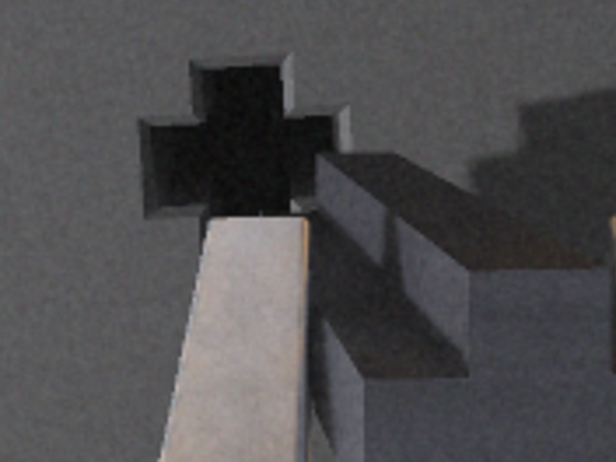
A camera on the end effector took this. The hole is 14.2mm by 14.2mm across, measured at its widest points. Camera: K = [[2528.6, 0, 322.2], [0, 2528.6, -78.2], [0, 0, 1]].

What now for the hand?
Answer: Swing the held part's back end 3 degrees left, pivoting on its tip. Turn it 3 degrees counterclockwise, as seen from its back end. Move the held part 8 mm left and 5 mm up in the image. Then slide it straight in.
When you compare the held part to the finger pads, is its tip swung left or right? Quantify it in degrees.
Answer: left, 5 degrees
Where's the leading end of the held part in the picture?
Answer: (356, 248)
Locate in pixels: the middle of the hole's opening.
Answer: (246, 161)
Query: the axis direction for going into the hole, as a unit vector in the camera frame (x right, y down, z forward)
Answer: [-0.02, 0.02, 1.00]
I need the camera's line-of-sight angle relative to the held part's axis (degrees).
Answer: 7 degrees
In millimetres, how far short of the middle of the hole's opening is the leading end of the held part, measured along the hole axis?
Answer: Can't tell exactly when looking along the axis: about 6 to 26 mm. A look from the side would help.
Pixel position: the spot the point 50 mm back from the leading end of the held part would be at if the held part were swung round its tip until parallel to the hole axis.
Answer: (385, 360)
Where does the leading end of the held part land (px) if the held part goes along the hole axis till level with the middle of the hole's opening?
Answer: (351, 232)
